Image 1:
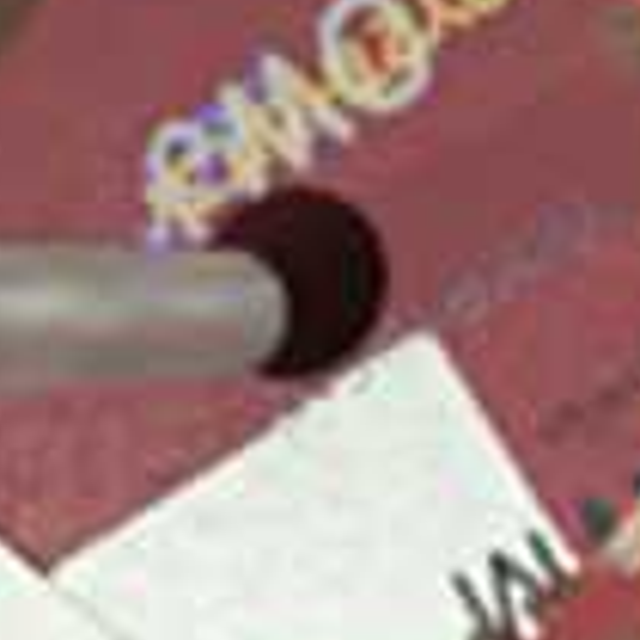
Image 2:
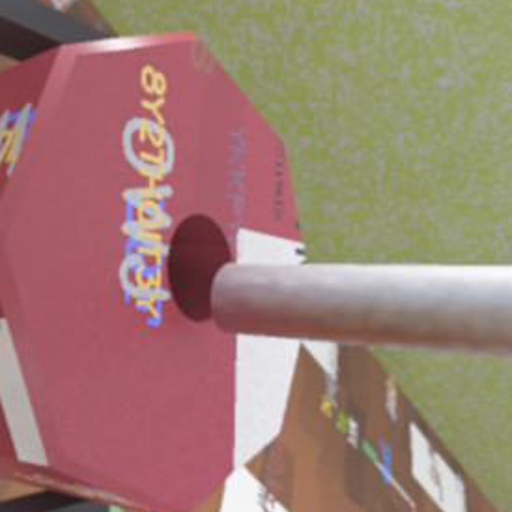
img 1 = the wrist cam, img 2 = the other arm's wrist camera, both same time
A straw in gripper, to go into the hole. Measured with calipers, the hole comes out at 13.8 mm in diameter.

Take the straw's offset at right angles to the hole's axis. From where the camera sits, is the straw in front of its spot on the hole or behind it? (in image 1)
behind
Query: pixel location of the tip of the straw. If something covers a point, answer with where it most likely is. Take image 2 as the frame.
(230, 298)
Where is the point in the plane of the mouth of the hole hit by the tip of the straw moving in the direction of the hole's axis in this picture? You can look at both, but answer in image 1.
(247, 318)
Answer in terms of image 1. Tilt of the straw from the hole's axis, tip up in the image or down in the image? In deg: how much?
Up, 5.0°
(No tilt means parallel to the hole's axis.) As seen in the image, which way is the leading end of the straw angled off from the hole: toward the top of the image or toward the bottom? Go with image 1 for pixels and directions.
top
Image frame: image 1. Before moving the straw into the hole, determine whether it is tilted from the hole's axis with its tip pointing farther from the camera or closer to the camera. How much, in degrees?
Closer, 0.4°
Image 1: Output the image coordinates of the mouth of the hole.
(290, 283)
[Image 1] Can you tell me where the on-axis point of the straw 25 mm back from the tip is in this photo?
(53, 317)
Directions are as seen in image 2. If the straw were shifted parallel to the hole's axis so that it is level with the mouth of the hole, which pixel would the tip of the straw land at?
(202, 299)
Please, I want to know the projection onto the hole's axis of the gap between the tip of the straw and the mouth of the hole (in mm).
4 mm
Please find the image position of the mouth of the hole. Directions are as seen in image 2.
(201, 268)
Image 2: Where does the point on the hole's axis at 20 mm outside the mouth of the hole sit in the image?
(353, 257)
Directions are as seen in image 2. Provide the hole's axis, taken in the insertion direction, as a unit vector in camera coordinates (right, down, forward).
[-0.71, 0.00, 0.70]
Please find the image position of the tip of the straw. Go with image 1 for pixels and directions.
(224, 314)
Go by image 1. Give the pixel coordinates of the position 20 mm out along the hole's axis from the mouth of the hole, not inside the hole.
(173, 255)
